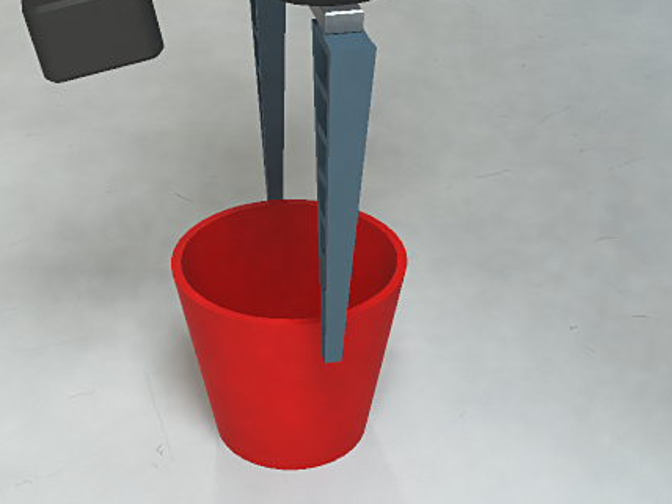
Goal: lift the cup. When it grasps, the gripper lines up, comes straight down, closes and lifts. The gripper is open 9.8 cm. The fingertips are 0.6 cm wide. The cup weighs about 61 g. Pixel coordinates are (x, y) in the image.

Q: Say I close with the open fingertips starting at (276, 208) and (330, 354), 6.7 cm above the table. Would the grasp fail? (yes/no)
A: no
